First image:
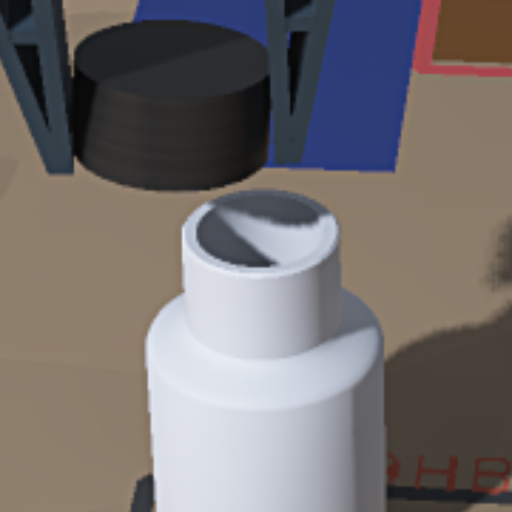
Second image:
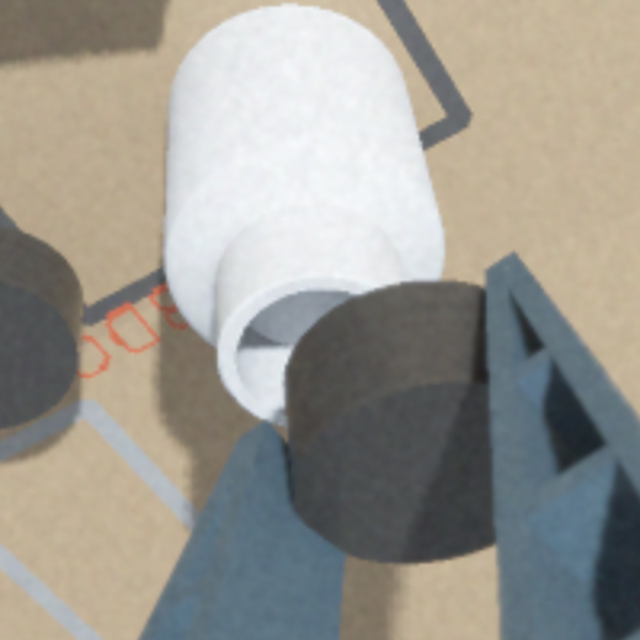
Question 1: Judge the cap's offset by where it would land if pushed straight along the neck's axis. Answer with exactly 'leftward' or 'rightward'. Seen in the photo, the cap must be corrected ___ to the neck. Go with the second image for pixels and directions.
leftward
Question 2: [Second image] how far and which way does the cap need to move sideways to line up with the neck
11 mm left
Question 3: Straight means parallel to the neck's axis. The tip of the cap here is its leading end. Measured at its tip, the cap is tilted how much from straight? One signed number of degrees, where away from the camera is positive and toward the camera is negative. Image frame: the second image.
-9°
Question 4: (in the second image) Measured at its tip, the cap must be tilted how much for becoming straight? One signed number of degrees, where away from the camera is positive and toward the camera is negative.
+9°
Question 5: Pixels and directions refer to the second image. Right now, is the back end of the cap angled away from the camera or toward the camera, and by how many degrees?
Away from the camera, 9 degrees
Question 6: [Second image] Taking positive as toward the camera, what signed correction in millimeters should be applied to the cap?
-7 mm
